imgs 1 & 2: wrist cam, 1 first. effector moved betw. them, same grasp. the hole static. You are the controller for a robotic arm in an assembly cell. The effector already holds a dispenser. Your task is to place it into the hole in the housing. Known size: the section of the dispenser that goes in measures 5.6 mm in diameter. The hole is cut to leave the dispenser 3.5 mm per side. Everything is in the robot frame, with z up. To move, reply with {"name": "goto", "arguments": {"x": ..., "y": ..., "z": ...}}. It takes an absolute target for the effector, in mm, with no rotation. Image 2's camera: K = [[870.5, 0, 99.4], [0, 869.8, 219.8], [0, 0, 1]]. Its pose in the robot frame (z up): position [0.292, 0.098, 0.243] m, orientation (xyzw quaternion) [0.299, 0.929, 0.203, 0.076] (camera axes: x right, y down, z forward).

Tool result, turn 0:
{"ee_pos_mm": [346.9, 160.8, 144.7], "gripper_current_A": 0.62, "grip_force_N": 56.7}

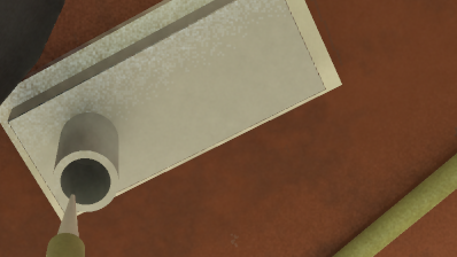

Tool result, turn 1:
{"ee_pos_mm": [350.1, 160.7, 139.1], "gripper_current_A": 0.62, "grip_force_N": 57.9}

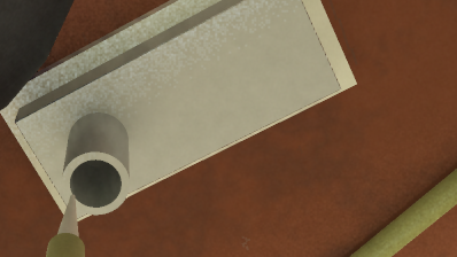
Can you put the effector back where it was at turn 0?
{"name": "goto", "arguments": {"x": 346.9, "y": 160.8, "z": 144.7}}
